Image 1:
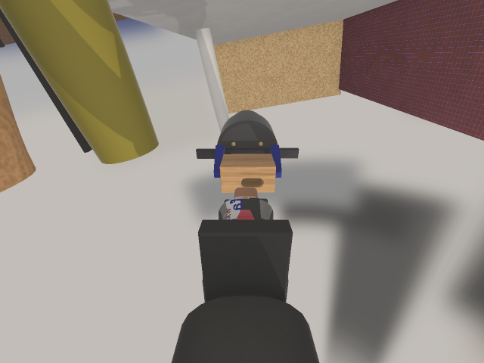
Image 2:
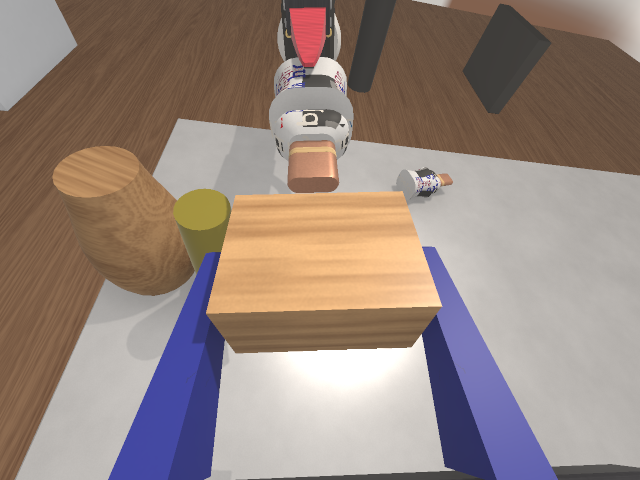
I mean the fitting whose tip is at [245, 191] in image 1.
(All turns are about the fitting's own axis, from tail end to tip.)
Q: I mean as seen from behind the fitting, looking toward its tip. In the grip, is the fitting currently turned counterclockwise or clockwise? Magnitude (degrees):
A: 0 degrees
